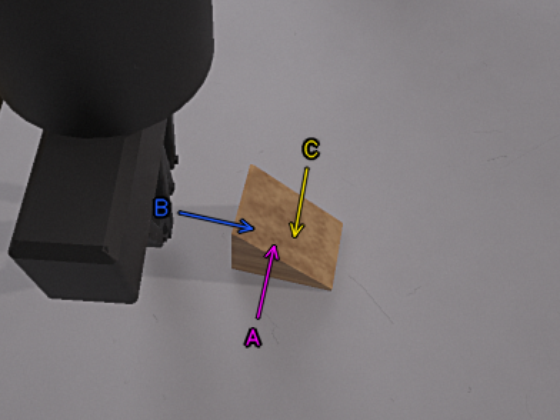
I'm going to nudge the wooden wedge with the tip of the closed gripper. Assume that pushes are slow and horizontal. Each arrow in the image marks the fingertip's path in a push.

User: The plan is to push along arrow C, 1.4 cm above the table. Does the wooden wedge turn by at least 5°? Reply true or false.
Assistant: true

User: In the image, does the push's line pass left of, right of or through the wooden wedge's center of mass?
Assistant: Right of it

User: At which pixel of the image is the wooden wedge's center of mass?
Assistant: (276, 231)

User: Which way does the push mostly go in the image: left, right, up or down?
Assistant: down

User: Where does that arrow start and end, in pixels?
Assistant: From (306, 168) to (294, 235)
